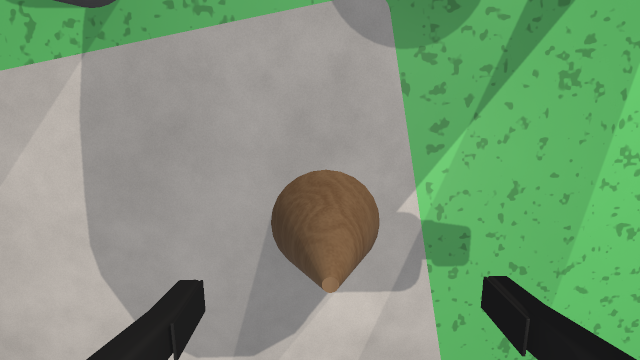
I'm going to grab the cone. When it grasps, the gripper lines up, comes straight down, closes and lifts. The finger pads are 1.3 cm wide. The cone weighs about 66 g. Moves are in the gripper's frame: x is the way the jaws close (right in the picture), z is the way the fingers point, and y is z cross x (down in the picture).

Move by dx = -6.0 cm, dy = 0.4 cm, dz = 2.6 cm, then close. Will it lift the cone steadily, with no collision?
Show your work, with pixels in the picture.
Open fingertips: [94, 275] and [327, 272]
Their height above the table: 5.9 cm
Way in: a finger hits the cone at [331, 292].
Answer: No.

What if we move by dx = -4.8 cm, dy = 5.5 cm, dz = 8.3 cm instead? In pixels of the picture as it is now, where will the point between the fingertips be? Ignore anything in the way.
[260, 304]
